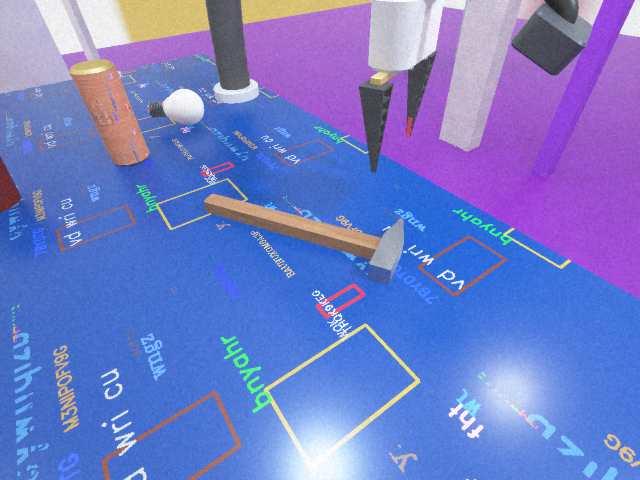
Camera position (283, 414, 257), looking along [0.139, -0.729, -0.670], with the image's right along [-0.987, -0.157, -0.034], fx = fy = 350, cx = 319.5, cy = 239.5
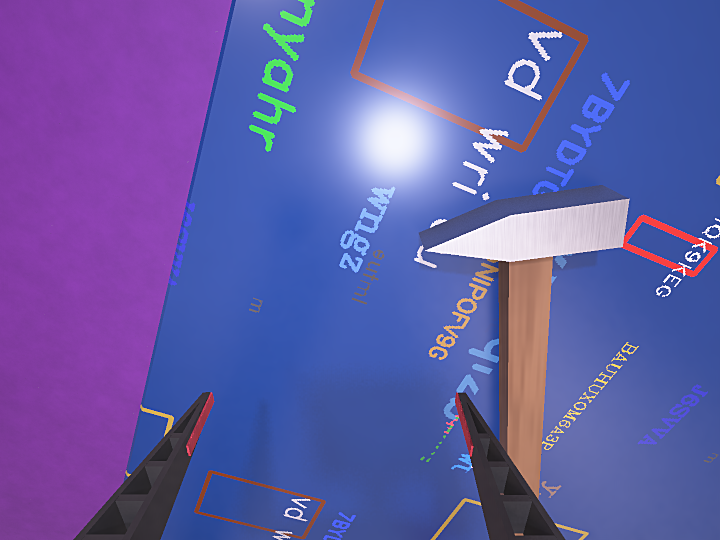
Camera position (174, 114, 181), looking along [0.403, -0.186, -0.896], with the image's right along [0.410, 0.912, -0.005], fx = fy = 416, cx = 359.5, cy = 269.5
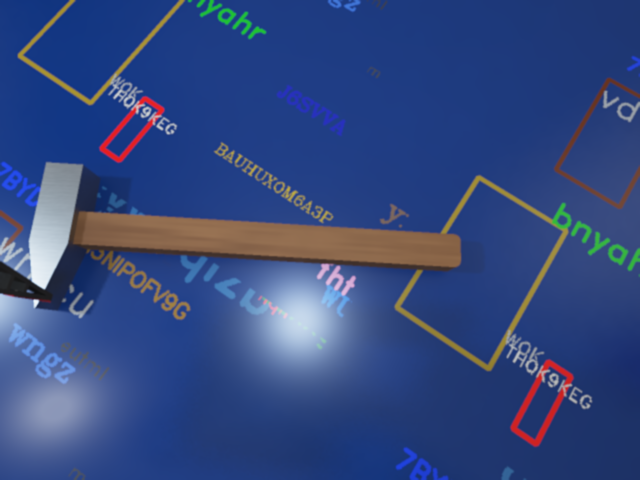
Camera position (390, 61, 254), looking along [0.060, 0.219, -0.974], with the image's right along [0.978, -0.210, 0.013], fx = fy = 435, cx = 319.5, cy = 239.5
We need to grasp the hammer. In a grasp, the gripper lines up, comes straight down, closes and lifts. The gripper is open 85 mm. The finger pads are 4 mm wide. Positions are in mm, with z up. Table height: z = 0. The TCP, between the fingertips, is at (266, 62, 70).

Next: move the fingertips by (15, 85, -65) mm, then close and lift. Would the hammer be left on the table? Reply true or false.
false

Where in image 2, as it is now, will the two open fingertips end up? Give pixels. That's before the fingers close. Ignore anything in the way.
(429, 263) and (612, 263)

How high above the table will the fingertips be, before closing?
5 mm

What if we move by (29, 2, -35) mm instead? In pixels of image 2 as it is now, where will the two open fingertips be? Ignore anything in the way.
(277, 384) and (464, 384)

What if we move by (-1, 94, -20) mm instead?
(455, 273) and (697, 272)

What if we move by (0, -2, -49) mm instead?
(243, 322) and (428, 322)

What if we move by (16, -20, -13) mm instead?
(202, 416) and (413, 416)

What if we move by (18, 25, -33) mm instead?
(309, 352) and (507, 352)

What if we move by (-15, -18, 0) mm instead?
(147, 383) and (393, 383)

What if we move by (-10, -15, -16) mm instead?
(180, 361) and (402, 361)

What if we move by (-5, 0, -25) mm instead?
(227, 344) and (439, 344)
